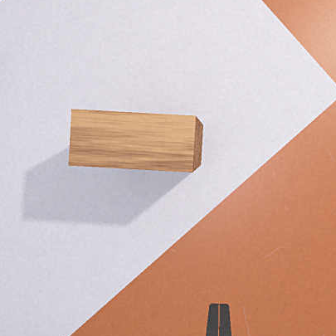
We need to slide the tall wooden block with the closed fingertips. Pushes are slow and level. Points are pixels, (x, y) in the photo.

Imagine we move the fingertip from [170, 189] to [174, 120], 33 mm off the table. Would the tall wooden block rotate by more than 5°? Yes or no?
Yes
